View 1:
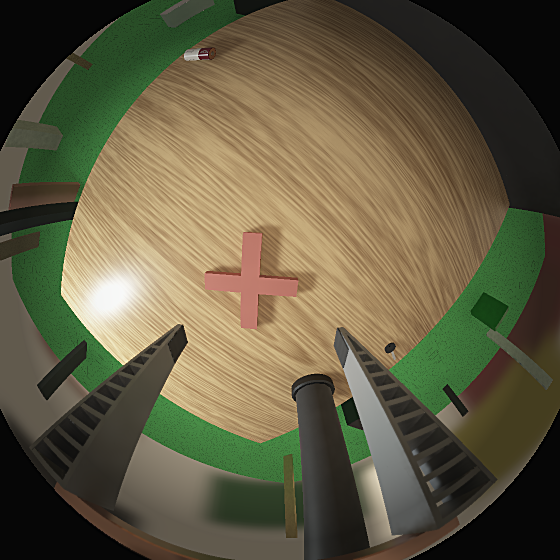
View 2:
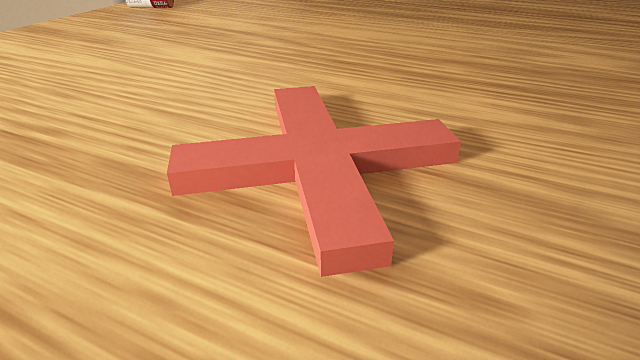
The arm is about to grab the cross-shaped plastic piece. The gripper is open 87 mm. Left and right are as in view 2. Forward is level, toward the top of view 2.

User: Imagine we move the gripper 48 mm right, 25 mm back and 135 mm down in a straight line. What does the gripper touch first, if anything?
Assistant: Nothing
